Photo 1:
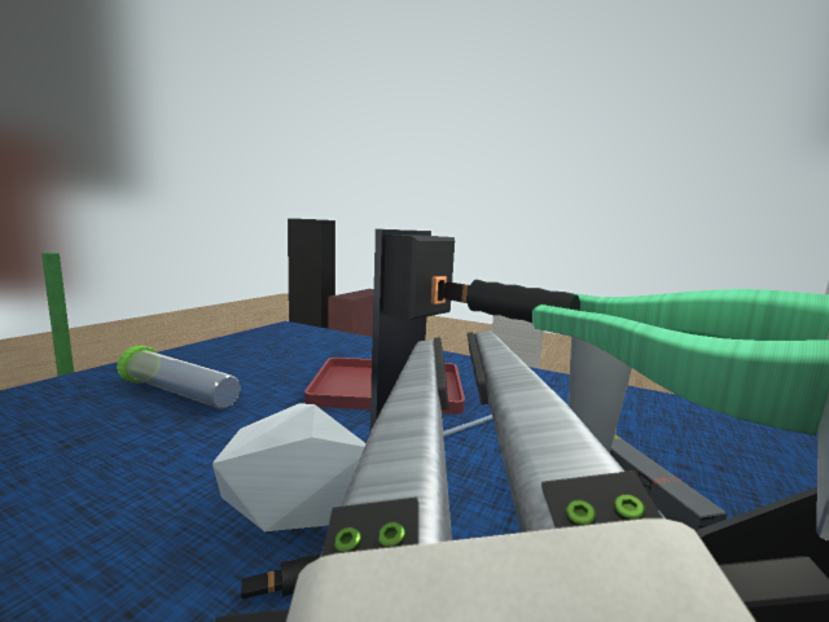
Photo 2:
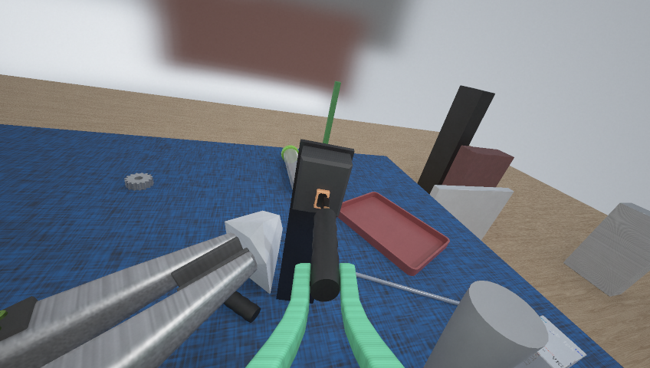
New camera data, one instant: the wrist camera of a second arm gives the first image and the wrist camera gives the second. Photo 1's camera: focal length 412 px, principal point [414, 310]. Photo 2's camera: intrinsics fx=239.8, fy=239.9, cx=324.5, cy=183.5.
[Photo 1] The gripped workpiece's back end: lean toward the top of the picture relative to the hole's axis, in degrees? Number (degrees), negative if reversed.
0
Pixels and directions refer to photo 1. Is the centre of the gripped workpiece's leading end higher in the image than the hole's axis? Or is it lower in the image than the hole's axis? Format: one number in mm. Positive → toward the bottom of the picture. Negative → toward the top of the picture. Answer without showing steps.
-1
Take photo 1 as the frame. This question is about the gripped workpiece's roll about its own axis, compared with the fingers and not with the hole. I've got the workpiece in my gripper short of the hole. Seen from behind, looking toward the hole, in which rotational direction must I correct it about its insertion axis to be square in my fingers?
Counter-clockwise
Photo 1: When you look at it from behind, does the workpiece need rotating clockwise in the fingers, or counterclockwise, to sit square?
counterclockwise
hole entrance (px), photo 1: [441, 290]
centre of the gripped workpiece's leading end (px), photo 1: [446, 290]
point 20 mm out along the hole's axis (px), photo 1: [475, 296]
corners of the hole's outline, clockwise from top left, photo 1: [438, 280], [444, 280], [443, 300], [437, 301]
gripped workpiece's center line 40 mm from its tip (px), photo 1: [521, 303]
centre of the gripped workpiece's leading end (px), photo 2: [324, 202]
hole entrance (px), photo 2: [321, 200]
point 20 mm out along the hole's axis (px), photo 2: [321, 220]
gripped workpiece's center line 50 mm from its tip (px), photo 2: [324, 265]
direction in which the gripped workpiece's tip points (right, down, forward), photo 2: [0.00, -0.49, 0.87]
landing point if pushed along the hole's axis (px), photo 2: [324, 201]
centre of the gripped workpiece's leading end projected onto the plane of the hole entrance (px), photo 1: [443, 289]
